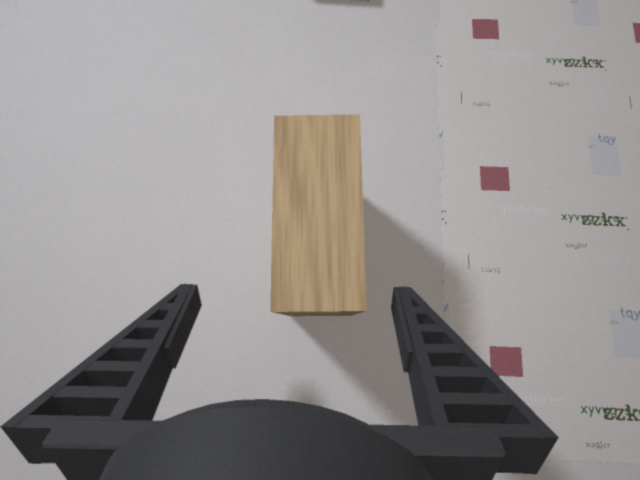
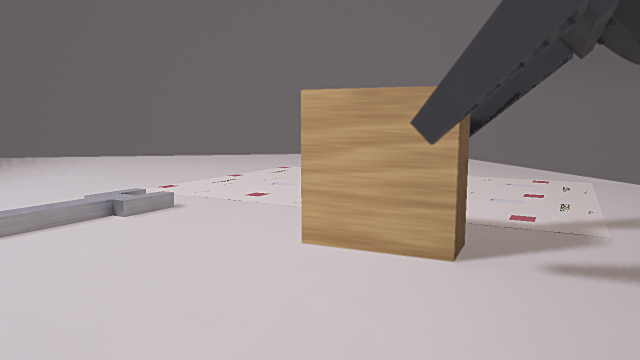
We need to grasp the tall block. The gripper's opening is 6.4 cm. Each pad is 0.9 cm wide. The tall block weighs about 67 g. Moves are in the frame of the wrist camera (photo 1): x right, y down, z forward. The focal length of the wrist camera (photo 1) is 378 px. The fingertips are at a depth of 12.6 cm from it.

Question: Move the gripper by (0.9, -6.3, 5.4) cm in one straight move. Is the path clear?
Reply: No.

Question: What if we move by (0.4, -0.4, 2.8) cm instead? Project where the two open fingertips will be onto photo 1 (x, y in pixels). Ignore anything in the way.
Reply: (231, 275) and (389, 277)

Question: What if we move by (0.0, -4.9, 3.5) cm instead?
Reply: (226, 167) and (376, 169)

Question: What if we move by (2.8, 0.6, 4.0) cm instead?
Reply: (292, 294) and (438, 296)

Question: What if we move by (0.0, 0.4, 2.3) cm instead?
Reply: (218, 297) and (380, 299)

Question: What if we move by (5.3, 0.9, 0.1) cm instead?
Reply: (358, 320) and (549, 323)

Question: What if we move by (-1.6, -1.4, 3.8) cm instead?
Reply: (189, 250) and (337, 252)

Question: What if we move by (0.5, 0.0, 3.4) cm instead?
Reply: (237, 283) and (388, 285)
